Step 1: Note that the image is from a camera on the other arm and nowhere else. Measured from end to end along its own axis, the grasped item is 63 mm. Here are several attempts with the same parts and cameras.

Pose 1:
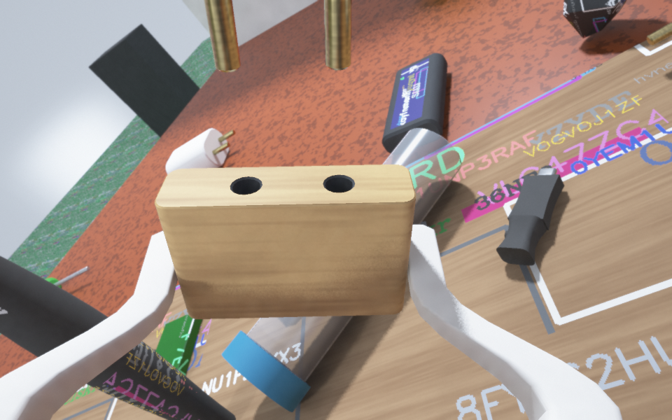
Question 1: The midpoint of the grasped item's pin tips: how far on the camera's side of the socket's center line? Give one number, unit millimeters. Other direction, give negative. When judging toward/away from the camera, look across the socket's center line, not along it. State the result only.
0.0

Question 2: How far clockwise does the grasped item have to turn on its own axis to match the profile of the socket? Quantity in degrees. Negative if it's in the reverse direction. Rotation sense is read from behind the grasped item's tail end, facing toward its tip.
0

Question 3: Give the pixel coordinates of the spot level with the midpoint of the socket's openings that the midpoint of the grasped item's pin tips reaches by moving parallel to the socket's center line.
(292, 184)

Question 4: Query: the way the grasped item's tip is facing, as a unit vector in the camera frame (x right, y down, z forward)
[0.01, 0.79, 0.61]

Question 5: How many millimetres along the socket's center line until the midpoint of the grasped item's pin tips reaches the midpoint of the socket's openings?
24.6 mm

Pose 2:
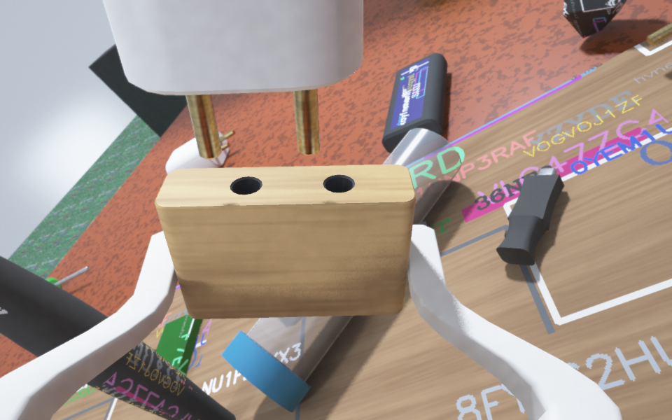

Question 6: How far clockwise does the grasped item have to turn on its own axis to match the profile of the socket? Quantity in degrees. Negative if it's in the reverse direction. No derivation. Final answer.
0

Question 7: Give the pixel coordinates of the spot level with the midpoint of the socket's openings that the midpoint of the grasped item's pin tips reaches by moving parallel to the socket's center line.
(264, 186)

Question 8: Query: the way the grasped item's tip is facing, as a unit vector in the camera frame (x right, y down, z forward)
[0.03, 0.80, 0.60]

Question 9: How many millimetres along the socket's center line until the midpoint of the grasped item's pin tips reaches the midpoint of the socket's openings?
7.9 mm

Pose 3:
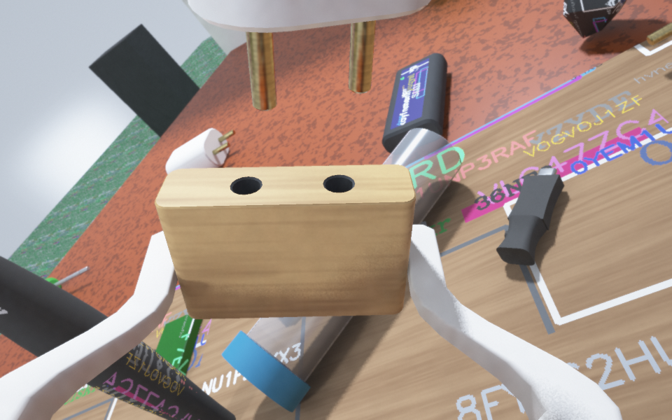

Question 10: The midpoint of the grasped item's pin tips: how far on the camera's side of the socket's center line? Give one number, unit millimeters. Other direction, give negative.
-2.4

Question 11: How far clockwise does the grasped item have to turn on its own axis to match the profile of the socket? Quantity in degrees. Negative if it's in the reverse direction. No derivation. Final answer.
23

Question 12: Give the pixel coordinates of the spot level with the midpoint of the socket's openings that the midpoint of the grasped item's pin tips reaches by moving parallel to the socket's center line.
(317, 176)

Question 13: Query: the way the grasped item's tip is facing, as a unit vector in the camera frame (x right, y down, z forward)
[-0.02, 0.77, 0.64]

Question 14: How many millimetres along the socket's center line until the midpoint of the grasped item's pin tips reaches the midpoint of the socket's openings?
17.6 mm

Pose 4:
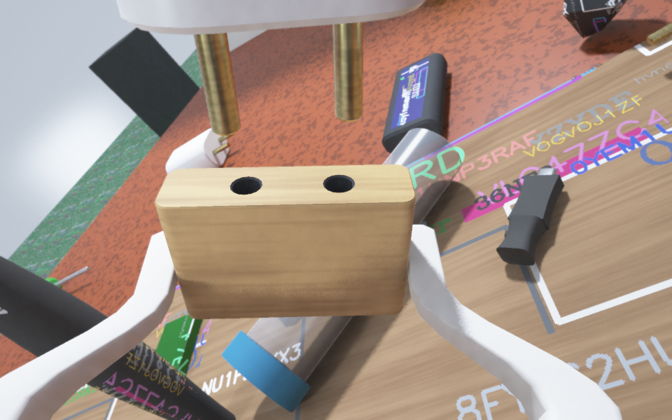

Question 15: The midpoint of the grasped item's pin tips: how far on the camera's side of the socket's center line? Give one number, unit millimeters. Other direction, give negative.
14.0

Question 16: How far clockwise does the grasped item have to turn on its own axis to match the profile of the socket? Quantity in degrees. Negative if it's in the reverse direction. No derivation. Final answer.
11

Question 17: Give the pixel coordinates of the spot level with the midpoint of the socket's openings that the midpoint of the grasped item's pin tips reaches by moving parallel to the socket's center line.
(297, 228)

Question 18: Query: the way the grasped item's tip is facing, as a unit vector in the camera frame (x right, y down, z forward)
[0.03, 0.82, 0.57]

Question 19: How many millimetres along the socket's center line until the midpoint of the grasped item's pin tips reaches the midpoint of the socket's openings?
21.0 mm

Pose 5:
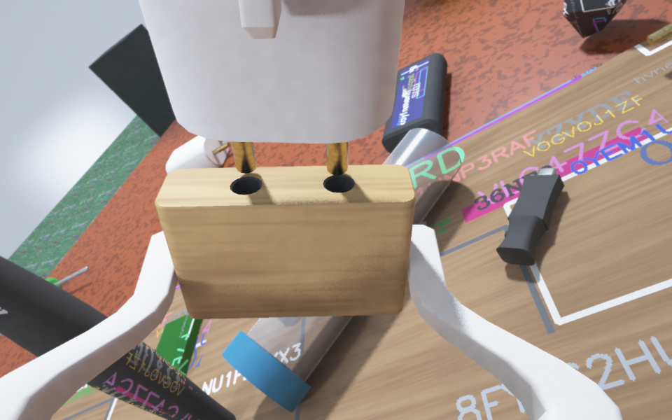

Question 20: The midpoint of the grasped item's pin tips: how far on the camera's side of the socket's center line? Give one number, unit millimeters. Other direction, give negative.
-4.1

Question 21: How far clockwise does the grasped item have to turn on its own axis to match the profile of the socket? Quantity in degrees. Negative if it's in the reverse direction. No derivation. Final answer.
-3

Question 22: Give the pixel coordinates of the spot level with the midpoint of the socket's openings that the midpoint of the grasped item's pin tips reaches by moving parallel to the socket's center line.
(292, 173)

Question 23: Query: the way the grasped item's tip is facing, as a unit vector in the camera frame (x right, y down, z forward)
[0.00, 0.67, 0.75]

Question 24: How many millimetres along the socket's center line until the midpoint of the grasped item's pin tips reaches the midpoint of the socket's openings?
1.2 mm

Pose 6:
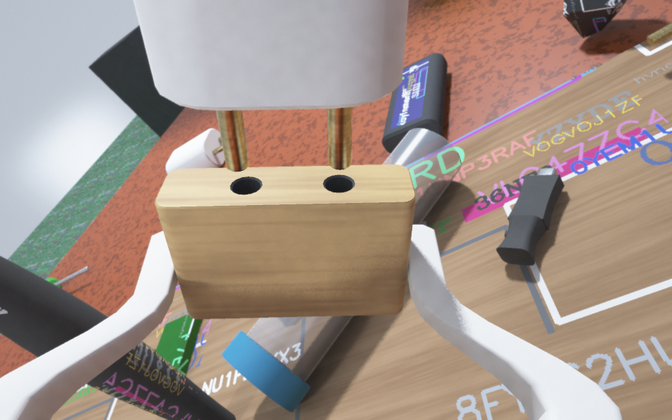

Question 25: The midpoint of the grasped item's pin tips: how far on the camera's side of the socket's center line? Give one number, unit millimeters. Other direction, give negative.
5.0

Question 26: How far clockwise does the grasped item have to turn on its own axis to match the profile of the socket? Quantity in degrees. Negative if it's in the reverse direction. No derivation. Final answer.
0

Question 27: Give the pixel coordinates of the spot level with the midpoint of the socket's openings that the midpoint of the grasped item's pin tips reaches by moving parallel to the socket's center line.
(291, 198)

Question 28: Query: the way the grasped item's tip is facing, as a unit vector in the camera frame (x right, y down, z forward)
[0.01, 0.79, 0.61]

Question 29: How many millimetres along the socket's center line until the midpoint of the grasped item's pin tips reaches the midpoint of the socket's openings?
7.6 mm

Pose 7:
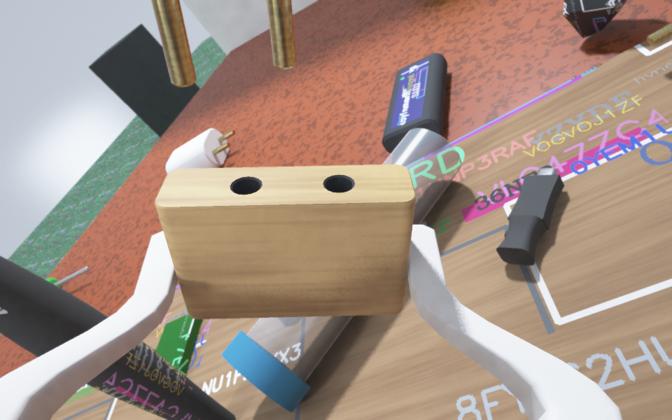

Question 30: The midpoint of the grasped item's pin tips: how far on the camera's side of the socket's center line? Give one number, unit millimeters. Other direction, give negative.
-6.7

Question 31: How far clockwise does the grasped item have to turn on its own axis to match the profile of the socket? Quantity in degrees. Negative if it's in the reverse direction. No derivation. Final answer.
21

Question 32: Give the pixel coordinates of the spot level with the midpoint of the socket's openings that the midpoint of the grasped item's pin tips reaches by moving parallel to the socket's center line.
(250, 171)

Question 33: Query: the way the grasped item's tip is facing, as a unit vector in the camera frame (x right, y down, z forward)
[0.03, 0.80, 0.60]

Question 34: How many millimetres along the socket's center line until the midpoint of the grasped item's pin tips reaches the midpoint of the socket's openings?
21.4 mm

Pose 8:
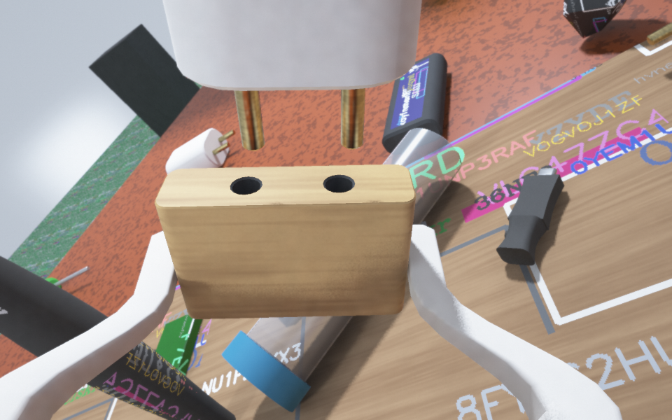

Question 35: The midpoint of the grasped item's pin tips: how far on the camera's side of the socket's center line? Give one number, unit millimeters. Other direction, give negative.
0.0

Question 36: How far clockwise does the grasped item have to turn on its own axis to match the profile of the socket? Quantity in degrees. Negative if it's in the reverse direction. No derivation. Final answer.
0

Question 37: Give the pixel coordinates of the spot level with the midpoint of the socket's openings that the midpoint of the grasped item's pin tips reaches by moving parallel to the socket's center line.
(305, 183)

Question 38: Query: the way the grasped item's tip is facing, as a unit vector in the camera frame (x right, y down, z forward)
[0.00, 0.77, 0.64]

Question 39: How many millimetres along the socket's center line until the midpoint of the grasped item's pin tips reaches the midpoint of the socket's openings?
9.0 mm
